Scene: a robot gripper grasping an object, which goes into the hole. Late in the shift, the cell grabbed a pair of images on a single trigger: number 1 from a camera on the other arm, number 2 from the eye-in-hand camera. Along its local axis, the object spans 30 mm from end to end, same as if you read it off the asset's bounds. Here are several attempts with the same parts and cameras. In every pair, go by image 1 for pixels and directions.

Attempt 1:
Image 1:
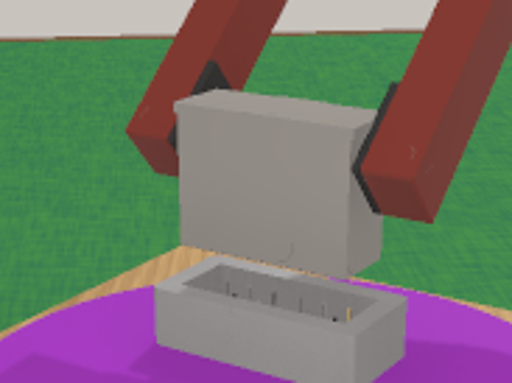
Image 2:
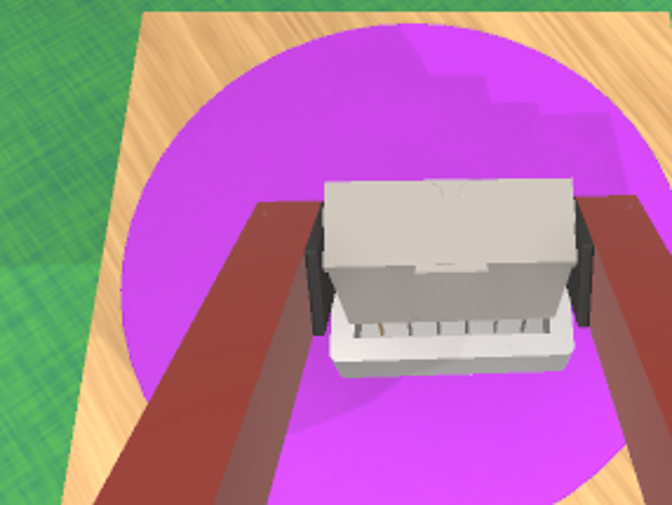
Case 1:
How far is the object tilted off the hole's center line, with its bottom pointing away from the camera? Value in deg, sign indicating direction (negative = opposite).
0.0
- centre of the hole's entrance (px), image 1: (278,291)
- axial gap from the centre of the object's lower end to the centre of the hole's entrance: 8.6 mm

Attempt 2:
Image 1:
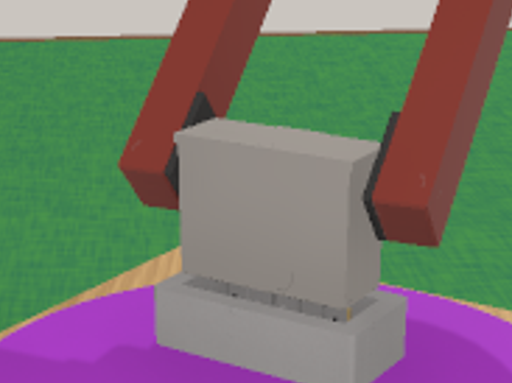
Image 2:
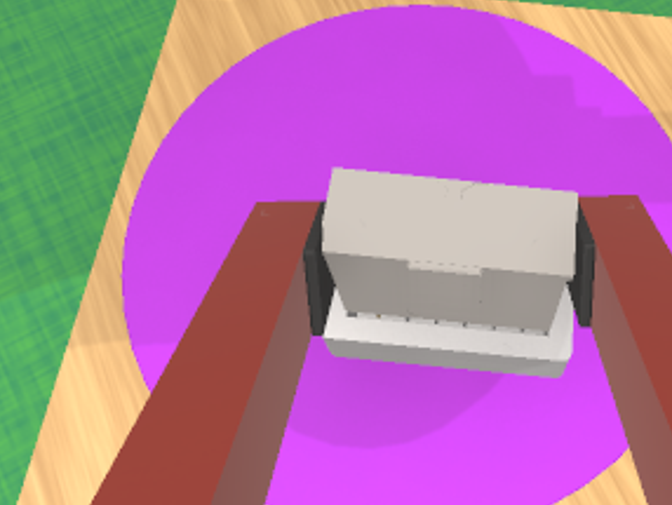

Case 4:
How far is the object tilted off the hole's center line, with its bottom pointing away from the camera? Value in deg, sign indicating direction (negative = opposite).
0.1
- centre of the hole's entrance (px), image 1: (278,291)
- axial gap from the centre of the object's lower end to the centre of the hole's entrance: 2.6 mm

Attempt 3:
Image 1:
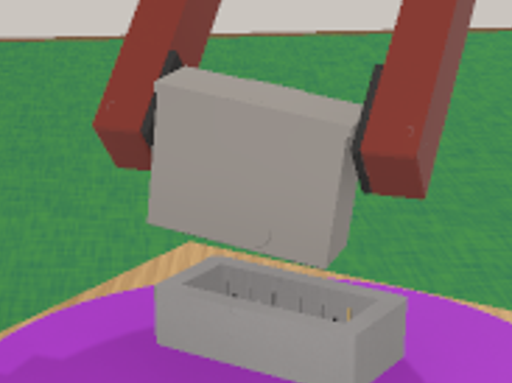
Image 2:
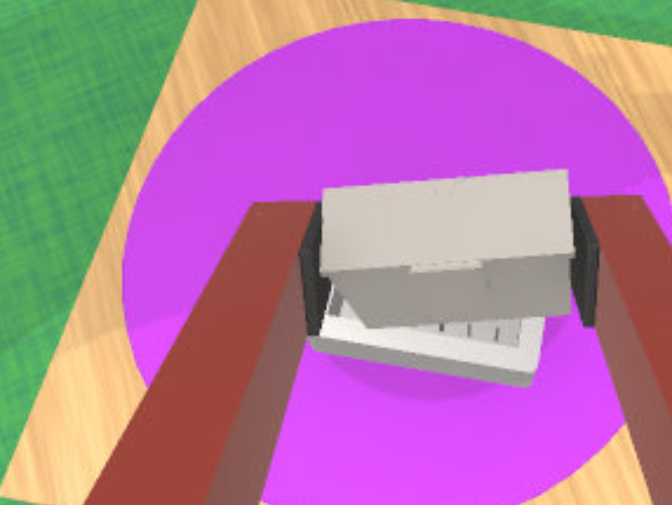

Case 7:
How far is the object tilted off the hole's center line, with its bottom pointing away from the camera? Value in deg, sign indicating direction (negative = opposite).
3.9
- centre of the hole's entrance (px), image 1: (278,291)
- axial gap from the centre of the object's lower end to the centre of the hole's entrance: 10.8 mm

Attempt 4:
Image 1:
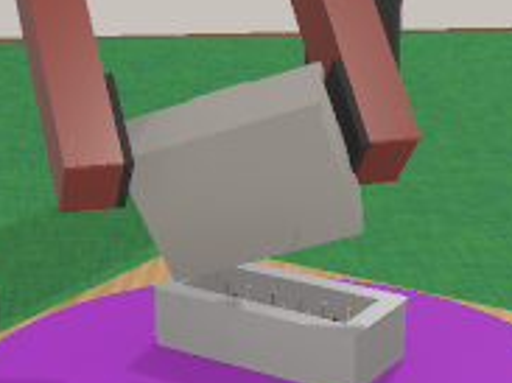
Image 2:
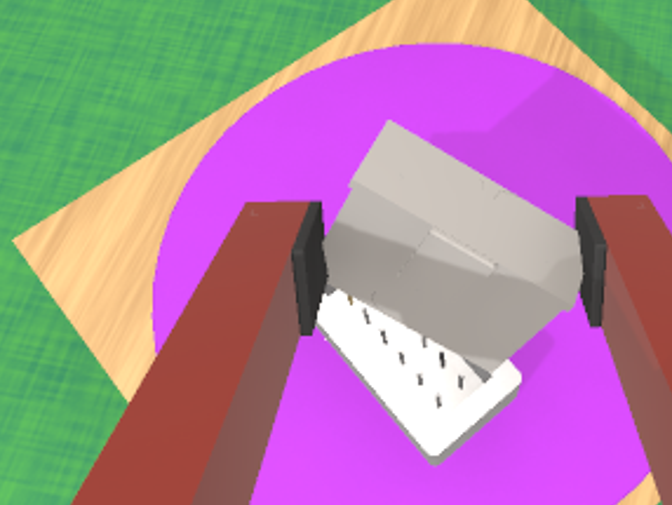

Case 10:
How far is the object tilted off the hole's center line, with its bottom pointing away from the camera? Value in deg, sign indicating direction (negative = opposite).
16.3
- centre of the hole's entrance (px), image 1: (278,291)
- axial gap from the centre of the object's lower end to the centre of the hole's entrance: 13.0 mm

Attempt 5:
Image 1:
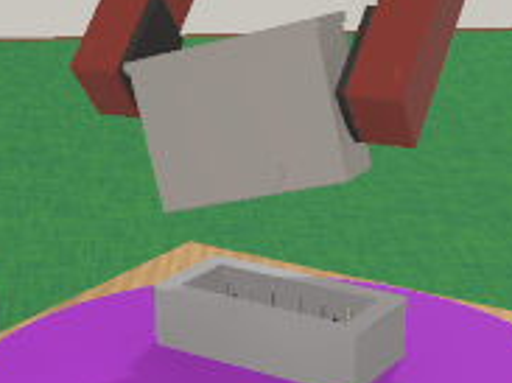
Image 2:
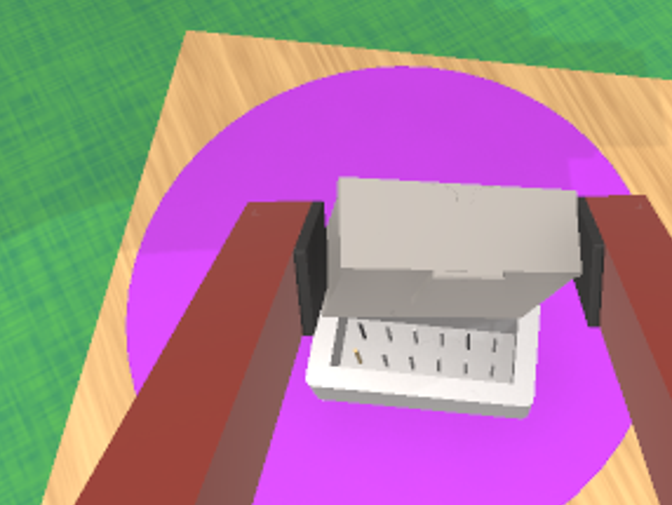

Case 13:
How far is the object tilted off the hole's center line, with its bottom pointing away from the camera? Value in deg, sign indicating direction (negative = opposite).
-9.4
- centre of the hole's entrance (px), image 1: (278,291)
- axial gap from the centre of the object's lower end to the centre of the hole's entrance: 23.0 mm

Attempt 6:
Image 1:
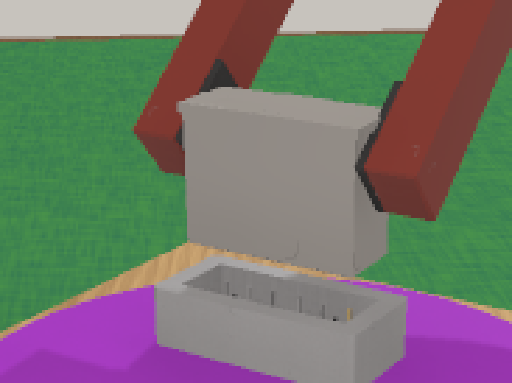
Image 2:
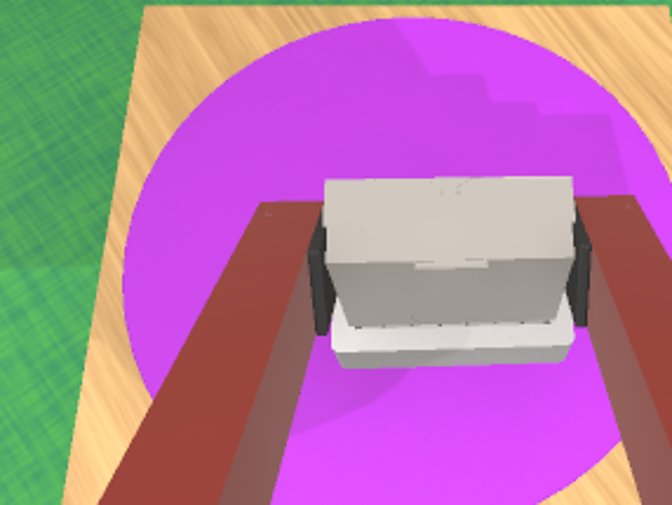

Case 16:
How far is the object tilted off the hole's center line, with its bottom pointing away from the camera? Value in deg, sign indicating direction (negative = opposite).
1.9
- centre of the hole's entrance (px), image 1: (278,291)
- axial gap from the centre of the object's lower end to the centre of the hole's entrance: 8.7 mm
